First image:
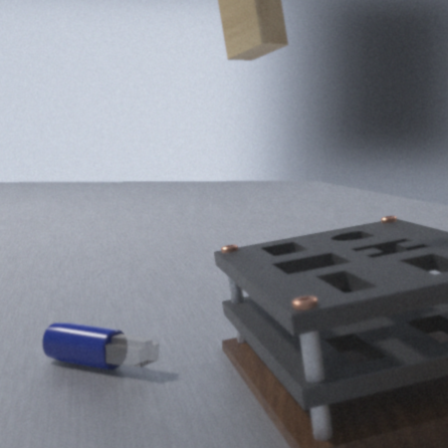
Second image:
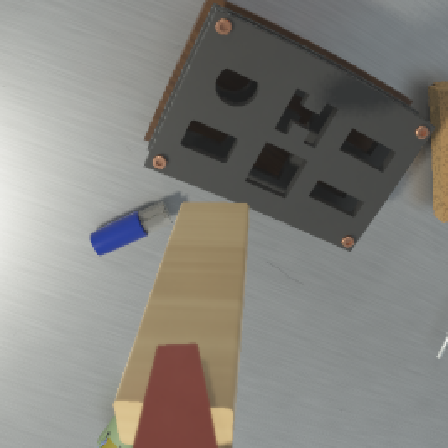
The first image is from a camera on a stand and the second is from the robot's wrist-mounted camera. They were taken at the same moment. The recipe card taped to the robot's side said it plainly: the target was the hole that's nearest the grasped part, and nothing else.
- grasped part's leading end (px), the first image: [257, 52]
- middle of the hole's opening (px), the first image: [284, 248]
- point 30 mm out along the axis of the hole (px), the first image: [272, 168]
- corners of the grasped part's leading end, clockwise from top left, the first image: [225, 59], [263, 43], [290, 44], [252, 60]
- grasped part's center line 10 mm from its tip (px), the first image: [252, 23]
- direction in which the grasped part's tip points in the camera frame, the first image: [0.16, 0.99, 0.06]
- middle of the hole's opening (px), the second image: [209, 141]
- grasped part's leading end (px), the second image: [215, 219]
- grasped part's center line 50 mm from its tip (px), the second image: [197, 309]
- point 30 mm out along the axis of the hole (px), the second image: [212, 169]
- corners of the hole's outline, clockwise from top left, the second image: [191, 118], [239, 139], [226, 164], [179, 145]
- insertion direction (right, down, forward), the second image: [0.01, -0.63, 0.77]
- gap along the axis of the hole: 71.1 mm
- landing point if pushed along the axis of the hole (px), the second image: [207, 139]
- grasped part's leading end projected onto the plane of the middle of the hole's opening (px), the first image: [285, 248]
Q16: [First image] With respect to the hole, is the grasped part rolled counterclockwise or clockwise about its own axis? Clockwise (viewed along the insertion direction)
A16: counterclockwise
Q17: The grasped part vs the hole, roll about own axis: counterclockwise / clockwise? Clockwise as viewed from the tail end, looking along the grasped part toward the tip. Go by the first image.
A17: counterclockwise
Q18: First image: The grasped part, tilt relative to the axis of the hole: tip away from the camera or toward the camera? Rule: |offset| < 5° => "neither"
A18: toward
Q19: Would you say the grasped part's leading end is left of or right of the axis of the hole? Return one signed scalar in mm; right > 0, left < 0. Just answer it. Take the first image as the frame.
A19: 0.5
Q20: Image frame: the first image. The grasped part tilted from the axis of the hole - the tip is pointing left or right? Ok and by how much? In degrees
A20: right, 1°
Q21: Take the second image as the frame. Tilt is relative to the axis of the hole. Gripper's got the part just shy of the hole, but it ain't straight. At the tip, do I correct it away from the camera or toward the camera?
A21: Toward
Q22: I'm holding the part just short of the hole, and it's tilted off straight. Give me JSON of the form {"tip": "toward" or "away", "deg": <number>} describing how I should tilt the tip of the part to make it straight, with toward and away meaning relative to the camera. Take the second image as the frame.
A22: {"tip": "toward", "deg": 5}
